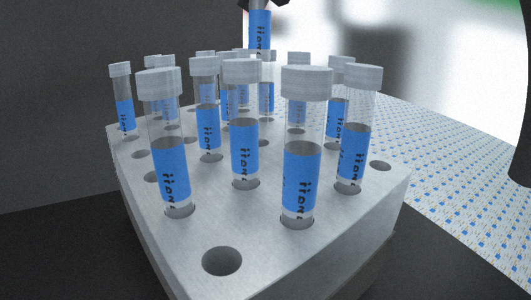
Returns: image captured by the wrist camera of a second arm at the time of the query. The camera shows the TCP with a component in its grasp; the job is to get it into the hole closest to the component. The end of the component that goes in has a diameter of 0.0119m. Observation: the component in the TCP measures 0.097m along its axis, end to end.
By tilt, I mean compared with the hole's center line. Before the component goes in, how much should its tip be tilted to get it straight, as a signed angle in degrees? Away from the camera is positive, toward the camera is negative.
+2°

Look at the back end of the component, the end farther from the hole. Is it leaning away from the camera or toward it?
Away

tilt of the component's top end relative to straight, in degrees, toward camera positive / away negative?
-2°

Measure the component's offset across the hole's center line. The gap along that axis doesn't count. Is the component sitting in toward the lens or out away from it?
in

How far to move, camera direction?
4.6 mm away from the camera.
